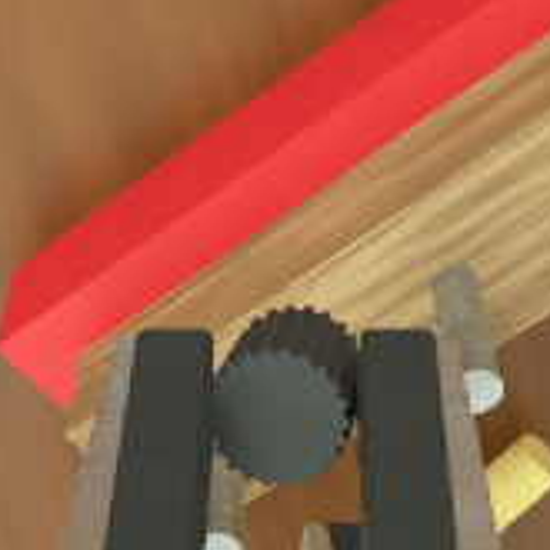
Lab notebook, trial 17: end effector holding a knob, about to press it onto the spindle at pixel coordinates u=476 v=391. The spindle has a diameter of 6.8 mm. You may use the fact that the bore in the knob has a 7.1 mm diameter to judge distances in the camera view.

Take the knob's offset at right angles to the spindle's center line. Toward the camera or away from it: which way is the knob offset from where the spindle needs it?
Toward
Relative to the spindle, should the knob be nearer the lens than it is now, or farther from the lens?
Farther
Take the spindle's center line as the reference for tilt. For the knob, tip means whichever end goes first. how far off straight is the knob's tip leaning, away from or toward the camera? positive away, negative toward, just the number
+18°
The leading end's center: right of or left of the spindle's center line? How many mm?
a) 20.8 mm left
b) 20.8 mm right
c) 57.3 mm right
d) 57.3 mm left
a
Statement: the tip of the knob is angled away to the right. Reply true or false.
true
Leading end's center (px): [299, 369]
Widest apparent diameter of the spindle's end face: 54 px
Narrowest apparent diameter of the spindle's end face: 42 px
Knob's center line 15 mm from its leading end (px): [276, 418]
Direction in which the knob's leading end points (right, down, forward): [0.15, -0.23, 0.96]
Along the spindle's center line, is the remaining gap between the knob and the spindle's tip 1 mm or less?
No
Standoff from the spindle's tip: 12.3 mm
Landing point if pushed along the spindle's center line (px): [296, 308]
